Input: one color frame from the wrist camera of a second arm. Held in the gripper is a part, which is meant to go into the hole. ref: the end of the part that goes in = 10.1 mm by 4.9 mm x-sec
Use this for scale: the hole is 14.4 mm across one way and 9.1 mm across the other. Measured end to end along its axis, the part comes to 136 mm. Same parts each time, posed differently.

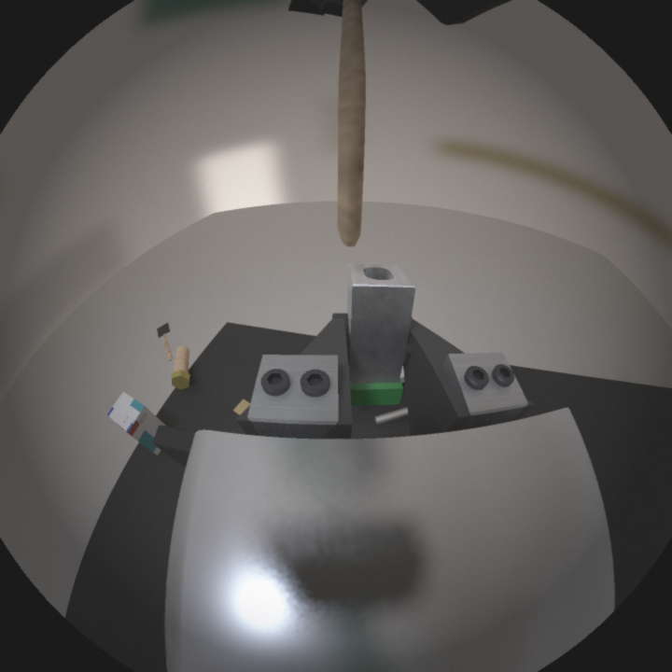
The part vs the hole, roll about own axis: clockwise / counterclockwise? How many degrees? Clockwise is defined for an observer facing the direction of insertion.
21° counterclockwise
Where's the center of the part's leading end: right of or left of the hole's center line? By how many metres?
0.0096 m left
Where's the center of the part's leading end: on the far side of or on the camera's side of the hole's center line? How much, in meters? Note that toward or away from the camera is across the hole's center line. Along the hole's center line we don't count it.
0.0015 m to the camera's side
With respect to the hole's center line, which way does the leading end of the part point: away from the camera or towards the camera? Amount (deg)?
11° away
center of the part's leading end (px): [348, 243]

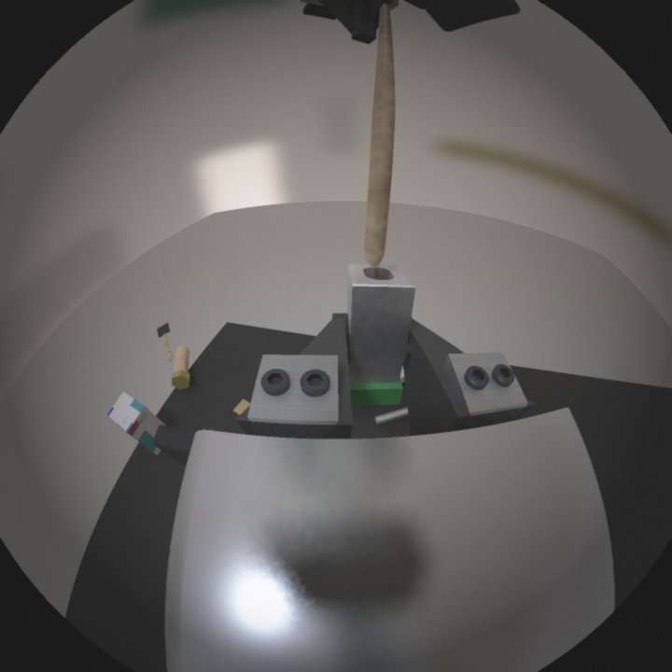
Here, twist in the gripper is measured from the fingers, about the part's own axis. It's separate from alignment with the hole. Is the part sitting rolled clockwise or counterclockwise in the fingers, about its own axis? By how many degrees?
15° clockwise
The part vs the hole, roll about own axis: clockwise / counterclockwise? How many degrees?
10° counterclockwise
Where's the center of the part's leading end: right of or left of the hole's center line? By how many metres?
0.0019 m left
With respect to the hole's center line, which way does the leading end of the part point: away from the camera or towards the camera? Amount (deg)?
2° away
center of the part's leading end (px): [372, 263]

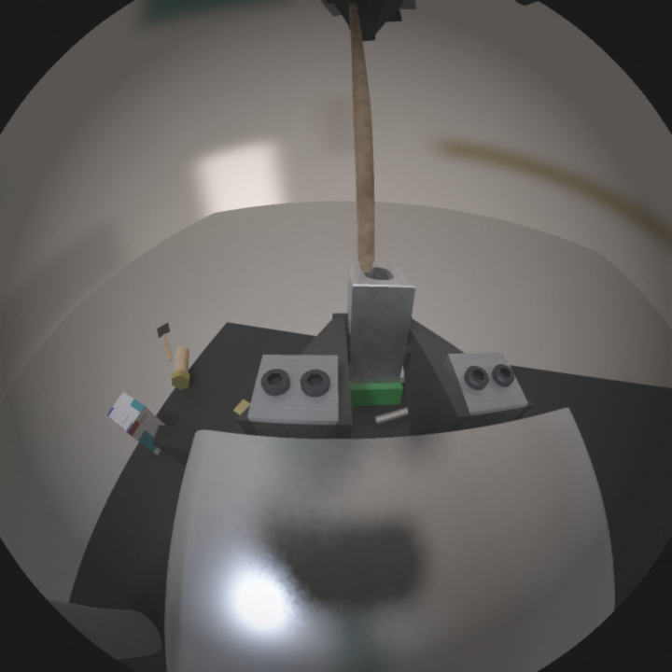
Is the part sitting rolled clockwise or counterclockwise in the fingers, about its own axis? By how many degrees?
18° counterclockwise
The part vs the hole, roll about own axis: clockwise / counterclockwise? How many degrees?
2° clockwise
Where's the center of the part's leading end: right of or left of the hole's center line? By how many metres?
0.0040 m left
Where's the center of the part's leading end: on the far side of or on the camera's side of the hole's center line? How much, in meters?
0.0029 m to the camera's side
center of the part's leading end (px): [365, 269]

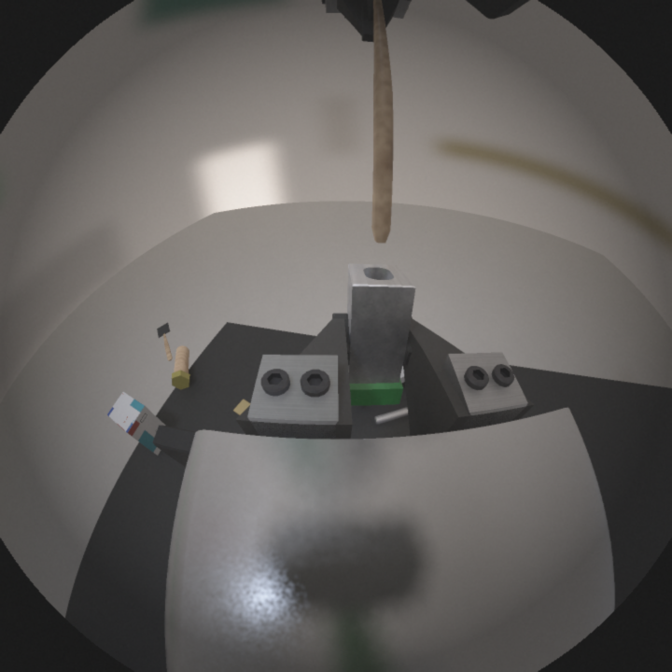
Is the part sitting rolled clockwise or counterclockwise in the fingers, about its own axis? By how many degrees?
0°
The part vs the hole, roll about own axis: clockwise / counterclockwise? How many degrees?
0°
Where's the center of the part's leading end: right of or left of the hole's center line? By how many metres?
0.0000 m
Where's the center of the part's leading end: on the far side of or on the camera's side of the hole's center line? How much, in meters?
0.0000 m
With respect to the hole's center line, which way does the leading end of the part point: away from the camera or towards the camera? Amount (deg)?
0°
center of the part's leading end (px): [380, 241]

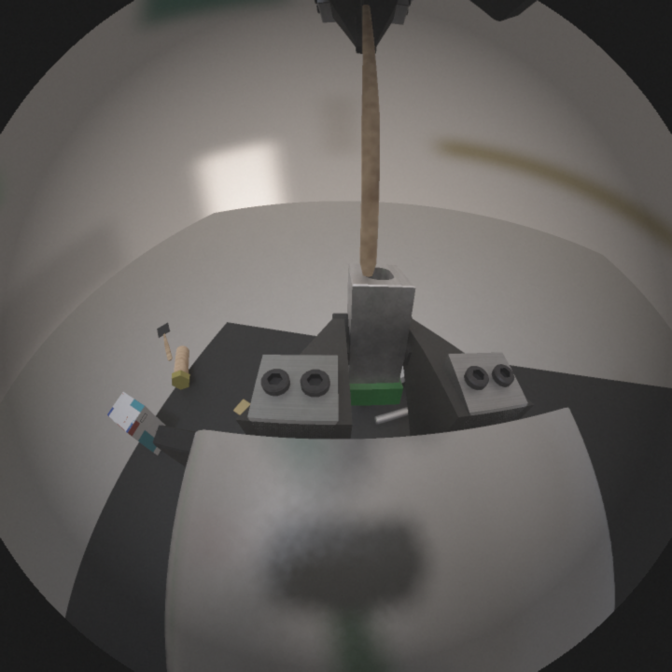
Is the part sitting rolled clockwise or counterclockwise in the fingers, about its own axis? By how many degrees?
0°
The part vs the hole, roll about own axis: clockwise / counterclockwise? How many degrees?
5° clockwise
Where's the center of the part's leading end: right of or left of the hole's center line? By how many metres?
0.0034 m left
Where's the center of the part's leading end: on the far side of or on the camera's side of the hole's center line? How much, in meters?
0.0035 m to the camera's side
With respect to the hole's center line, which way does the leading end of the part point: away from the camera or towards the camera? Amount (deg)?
0°
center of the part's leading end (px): [367, 273]

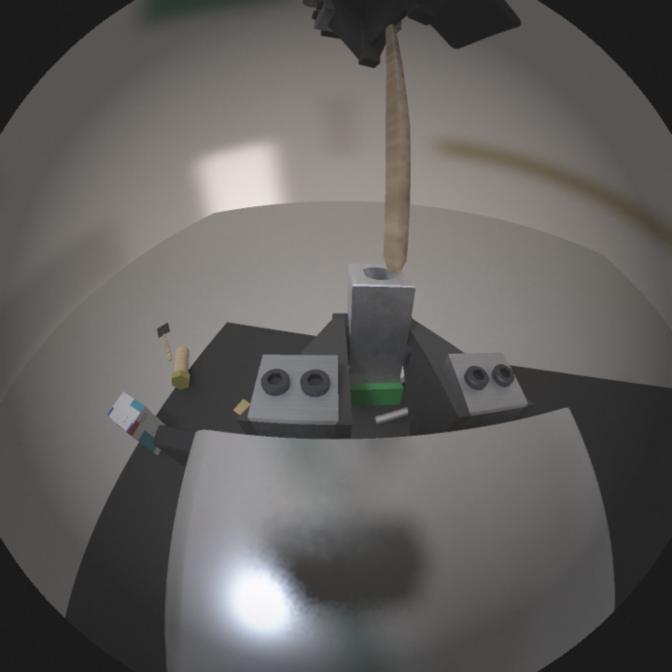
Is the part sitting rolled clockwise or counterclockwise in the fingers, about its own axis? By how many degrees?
0°
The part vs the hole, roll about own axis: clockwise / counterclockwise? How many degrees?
19° counterclockwise
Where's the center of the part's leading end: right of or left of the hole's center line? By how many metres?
0.0050 m right
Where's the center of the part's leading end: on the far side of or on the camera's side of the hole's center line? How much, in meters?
0.0019 m to the far side
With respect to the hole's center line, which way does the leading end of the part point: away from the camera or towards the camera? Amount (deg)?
4° towards
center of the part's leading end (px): [393, 270]

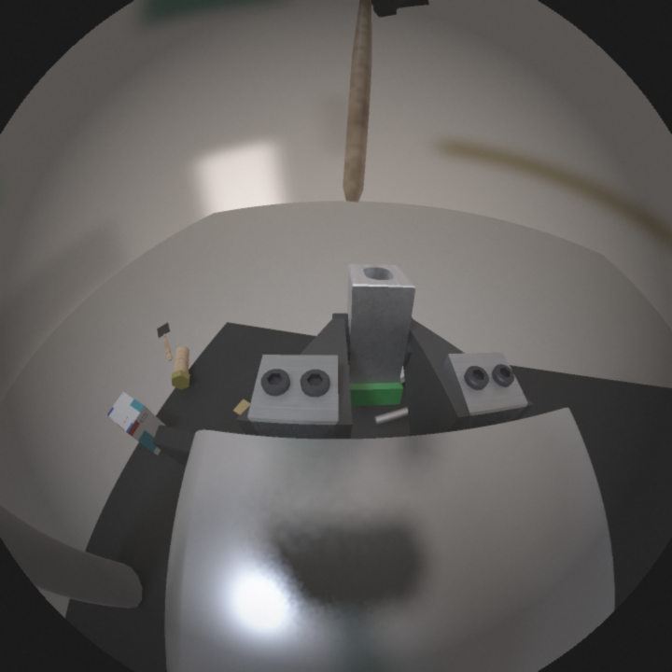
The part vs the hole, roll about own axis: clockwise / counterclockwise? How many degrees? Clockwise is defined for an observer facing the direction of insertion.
15° clockwise
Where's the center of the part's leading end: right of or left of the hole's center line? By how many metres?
0.0085 m left
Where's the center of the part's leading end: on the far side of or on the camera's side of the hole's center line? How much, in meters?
0.0029 m to the camera's side
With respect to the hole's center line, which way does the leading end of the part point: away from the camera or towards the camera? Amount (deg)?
0°
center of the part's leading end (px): [352, 201]

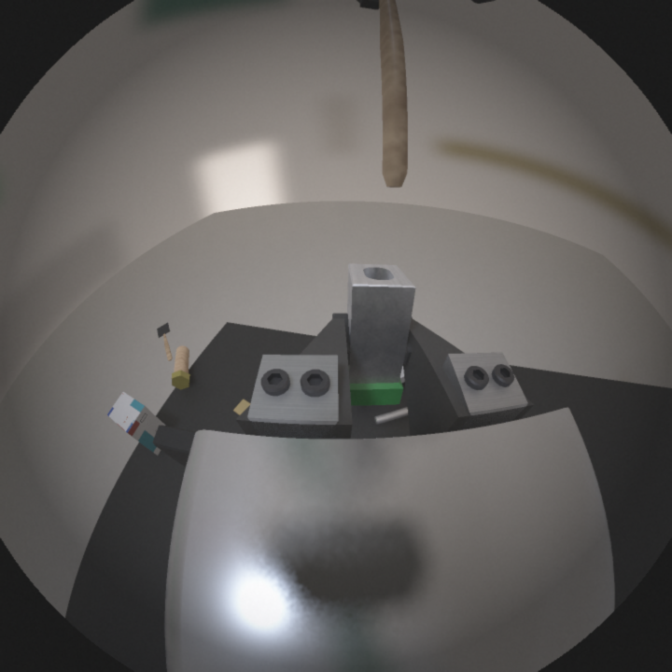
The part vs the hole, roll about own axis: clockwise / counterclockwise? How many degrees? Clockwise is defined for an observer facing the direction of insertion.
8° counterclockwise
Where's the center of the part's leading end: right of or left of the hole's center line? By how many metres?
0.0033 m right
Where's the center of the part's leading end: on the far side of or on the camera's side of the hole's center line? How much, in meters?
0.0062 m to the camera's side
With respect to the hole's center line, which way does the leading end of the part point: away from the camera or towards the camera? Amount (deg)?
0°
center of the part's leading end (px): [394, 186]
